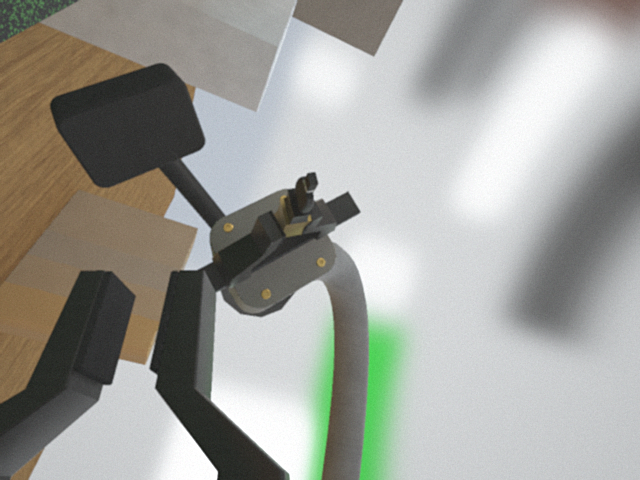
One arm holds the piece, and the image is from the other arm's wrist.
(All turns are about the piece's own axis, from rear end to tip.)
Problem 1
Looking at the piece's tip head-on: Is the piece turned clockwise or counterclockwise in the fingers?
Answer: clockwise
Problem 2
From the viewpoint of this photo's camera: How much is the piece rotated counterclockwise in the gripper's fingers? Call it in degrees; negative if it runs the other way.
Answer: -17
